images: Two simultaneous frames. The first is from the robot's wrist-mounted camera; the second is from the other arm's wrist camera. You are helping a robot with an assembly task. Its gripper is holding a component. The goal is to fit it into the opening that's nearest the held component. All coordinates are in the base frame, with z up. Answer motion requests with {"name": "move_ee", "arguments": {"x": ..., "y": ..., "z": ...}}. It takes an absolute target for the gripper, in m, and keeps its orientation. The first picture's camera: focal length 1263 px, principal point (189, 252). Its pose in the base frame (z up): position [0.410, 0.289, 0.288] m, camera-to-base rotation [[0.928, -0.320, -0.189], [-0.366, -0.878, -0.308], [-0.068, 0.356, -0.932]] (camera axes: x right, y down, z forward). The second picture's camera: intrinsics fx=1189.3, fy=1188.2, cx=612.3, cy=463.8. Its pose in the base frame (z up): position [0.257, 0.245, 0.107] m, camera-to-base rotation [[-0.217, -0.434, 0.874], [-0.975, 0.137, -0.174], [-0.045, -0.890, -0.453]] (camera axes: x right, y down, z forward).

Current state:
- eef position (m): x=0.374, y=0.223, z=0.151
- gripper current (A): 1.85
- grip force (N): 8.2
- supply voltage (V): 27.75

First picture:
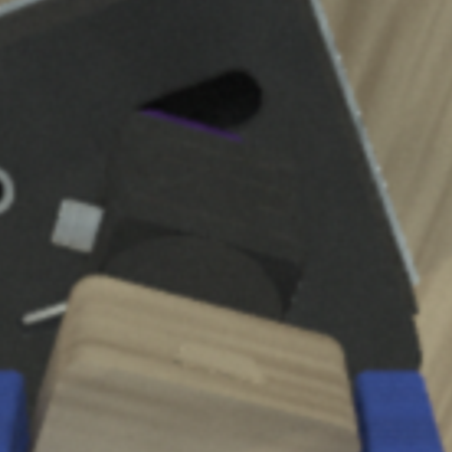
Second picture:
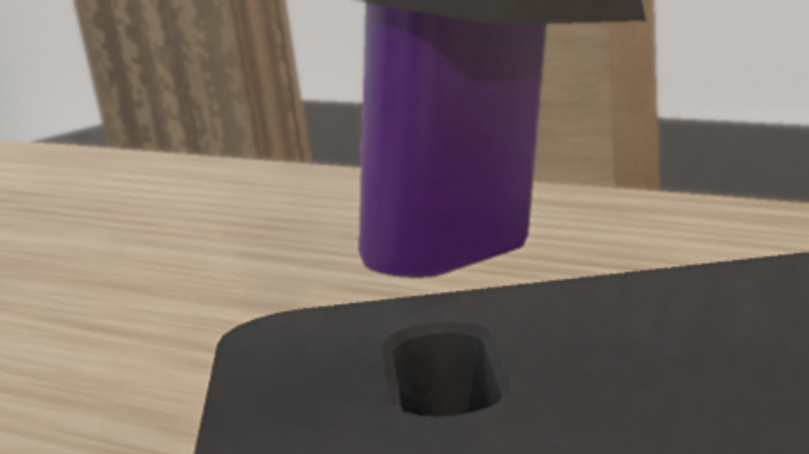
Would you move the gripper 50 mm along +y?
{"name": "move_ee", "arguments": {"x": 0.374, "y": 0.273, "z": 0.151}}
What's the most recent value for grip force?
8.2 N
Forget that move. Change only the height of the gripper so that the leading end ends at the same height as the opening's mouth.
{"name": "move_ee", "arguments": {"x": 0.374, "y": 0.223, "z": 0.138}}
